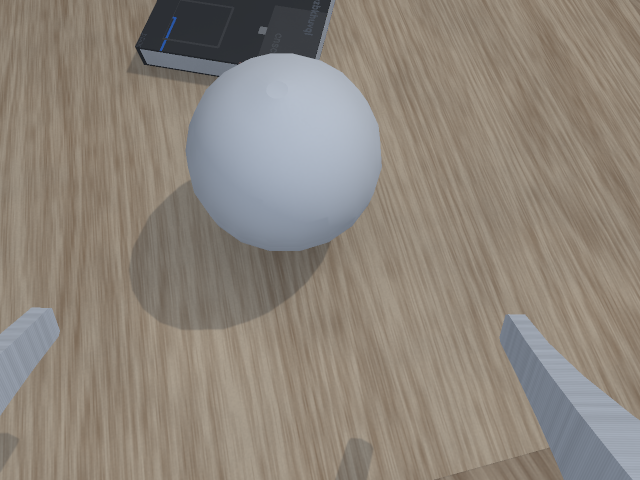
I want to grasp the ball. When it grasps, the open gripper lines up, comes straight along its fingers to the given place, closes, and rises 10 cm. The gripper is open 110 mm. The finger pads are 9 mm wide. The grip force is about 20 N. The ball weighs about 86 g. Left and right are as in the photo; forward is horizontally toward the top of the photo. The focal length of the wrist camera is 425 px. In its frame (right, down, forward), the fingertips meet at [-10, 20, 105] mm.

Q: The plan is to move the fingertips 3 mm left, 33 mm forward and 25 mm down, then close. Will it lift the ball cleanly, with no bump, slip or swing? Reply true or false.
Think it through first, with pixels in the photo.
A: Open fingertips: [115, 234] and [447, 239]
Their height above the table: 27 mm
Way in: clear.
The fingers overlap it by 10 mm from their tips.
They only catch its edge, so the first finger pushes it aside.
Answer: false

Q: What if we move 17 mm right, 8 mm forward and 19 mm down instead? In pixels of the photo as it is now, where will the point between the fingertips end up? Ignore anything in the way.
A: [342, 308]

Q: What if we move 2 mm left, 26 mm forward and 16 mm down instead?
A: [278, 248]
